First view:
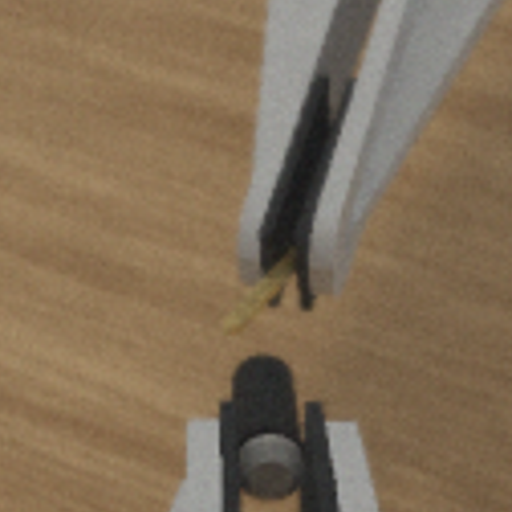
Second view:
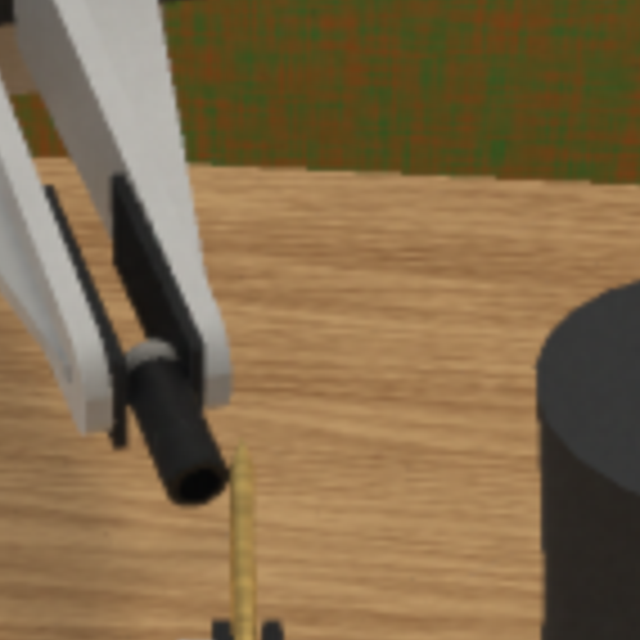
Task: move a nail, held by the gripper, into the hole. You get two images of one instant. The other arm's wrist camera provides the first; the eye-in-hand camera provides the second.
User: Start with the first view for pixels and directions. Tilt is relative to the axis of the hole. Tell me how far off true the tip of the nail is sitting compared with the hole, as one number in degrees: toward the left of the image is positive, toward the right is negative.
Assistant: 17°
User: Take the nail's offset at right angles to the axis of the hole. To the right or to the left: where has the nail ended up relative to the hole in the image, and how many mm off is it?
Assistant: To the left, 4.6 mm
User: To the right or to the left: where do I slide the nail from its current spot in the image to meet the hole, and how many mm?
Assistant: To the right, 4.6 mm
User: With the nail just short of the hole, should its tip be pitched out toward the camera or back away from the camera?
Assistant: Back away from the camera
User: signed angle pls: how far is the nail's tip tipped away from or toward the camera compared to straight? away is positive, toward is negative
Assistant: -9°
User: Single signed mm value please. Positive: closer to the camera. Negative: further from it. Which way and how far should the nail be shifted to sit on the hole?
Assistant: -6.9
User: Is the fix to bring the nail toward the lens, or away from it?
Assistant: Away from the lens, 6.9 mm.
